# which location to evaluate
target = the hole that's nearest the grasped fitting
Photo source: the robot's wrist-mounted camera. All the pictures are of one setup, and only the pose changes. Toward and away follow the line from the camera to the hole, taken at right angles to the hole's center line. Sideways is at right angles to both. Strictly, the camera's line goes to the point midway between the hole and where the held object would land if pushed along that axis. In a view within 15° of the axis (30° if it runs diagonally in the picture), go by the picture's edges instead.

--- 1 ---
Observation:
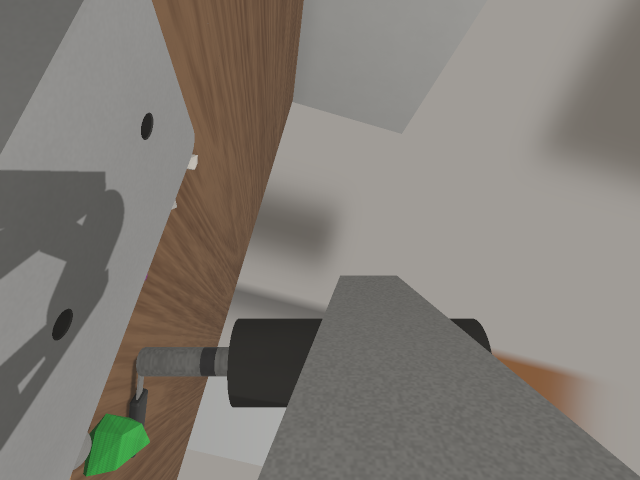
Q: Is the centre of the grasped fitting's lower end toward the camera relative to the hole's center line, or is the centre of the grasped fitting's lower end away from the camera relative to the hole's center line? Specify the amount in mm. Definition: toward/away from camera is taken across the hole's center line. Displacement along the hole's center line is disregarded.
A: Toward, 1.4 mm

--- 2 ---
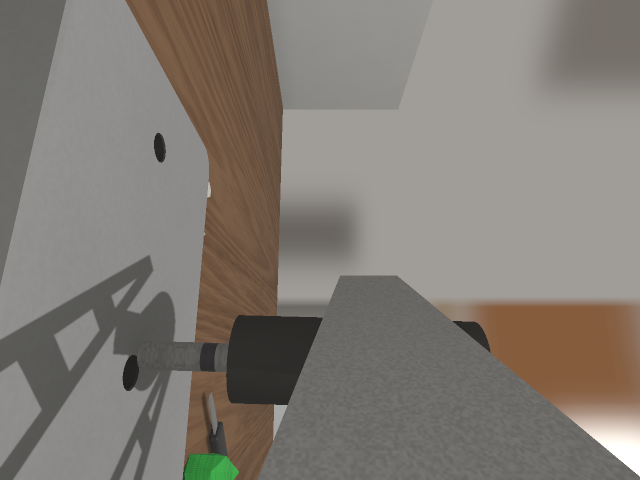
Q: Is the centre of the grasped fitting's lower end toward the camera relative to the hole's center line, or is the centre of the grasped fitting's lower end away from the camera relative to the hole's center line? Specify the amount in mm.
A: Away, 3.1 mm

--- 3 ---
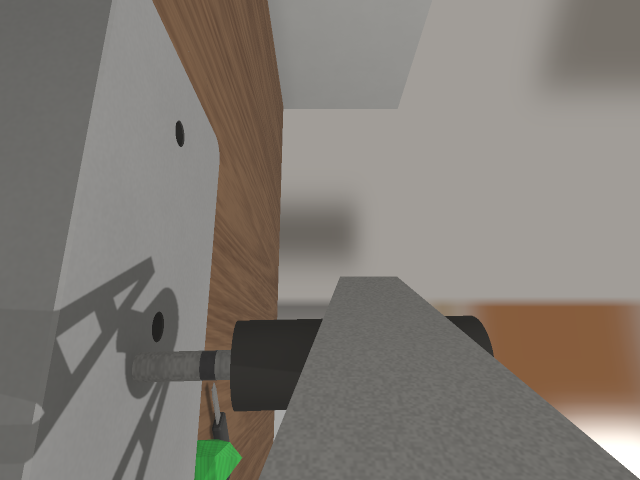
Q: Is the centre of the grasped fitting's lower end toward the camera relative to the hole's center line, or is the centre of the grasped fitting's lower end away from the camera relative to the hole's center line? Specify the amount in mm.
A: Toward, 7.1 mm

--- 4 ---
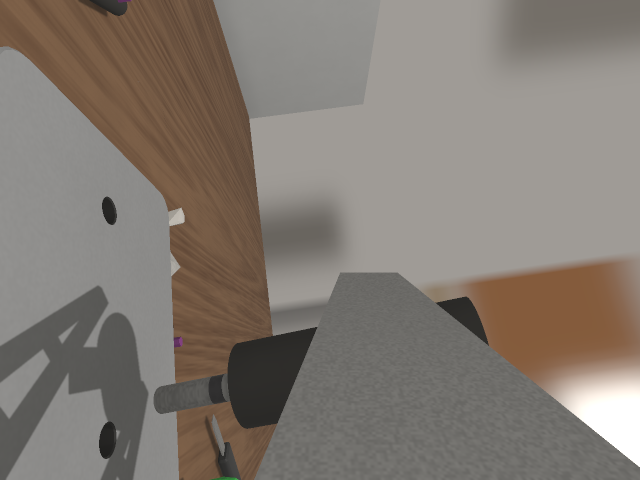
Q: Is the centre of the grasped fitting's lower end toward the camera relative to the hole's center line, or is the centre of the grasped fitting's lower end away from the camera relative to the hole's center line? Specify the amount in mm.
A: Away, 4.6 mm

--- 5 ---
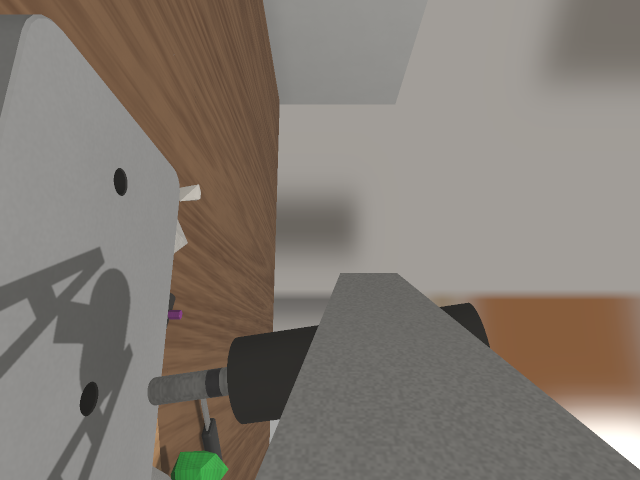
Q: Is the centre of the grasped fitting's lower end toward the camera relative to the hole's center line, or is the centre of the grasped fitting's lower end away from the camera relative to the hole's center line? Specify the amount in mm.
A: Away, 1.3 mm

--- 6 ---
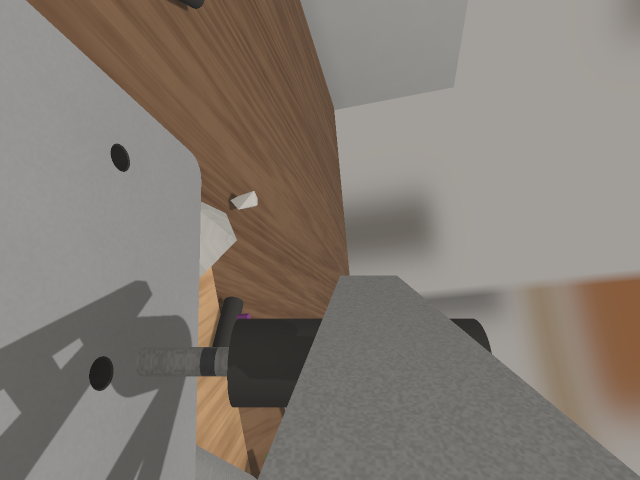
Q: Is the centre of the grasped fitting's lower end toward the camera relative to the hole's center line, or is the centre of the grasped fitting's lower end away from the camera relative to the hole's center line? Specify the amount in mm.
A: Away, 1.3 mm
